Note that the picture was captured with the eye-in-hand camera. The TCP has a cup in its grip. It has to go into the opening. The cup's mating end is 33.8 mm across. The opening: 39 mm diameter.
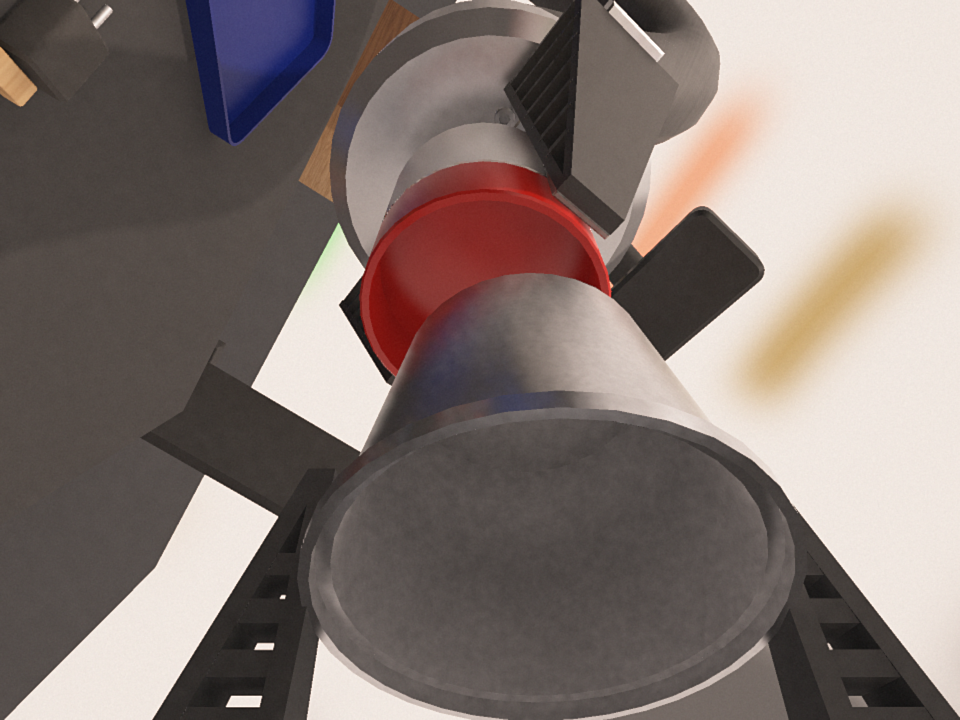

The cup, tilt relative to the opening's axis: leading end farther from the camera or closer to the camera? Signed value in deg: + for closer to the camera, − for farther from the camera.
0
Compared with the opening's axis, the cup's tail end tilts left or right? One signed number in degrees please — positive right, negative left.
0
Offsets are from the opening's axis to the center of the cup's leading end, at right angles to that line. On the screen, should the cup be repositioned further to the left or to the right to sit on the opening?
It should be repositioned further to the left.
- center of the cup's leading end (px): (526, 383)
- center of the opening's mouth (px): (485, 313)
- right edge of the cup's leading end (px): (648, 377)
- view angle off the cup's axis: 36 degrees
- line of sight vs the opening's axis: 30 degrees
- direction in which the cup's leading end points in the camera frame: [0.00, -0.56, 0.83]
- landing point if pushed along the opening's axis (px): (518, 311)
